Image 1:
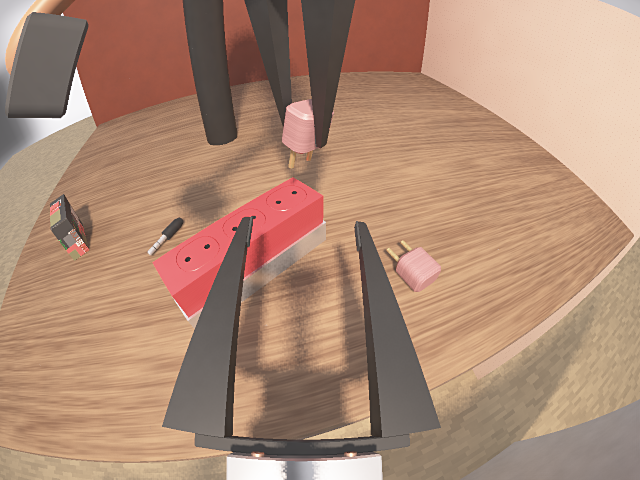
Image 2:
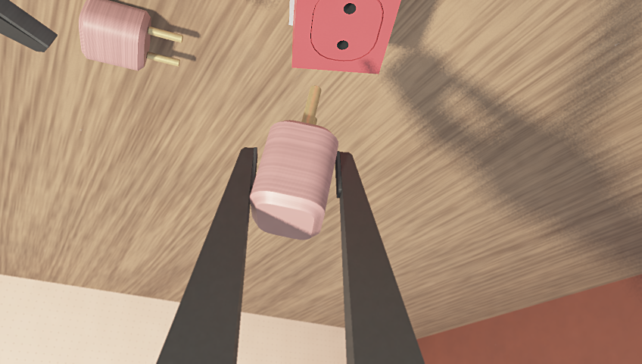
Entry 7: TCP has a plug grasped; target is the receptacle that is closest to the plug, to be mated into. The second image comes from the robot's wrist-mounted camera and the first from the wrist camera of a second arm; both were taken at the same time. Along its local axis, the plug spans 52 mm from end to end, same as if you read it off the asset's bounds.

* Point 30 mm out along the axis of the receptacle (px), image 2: x=349, y=77
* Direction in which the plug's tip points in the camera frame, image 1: [-0.20, 0.61, 0.77]
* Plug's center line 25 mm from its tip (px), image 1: x=304, y=137

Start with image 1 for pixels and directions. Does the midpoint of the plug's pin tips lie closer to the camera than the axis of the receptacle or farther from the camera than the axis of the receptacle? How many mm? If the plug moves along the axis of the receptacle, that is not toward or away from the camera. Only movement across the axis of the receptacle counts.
6.5 mm closer
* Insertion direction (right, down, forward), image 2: [-0.02, -0.84, 0.54]
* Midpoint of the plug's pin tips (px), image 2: x=314, y=104
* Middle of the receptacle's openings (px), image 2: x=346, y=27
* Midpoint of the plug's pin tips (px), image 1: x=299, y=163
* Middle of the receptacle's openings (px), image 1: x=286, y=197
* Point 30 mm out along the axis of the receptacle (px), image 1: x=283, y=169
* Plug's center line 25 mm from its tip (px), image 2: x=301, y=156
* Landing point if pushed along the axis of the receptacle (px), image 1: x=302, y=200
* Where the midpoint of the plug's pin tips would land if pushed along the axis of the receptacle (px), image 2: x=313, y=37
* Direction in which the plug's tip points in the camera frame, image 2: [0.19, -0.86, 0.47]

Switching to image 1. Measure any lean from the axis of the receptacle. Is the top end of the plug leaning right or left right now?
Right

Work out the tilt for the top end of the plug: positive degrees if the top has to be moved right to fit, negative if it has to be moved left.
-10.9°

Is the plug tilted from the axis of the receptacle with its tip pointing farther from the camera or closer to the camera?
Farther

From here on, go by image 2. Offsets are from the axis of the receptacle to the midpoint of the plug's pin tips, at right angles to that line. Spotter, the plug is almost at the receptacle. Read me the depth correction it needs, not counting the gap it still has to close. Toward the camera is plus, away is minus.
+4.5 mm

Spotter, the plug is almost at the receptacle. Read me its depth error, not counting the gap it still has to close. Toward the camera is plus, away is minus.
-4.5 mm
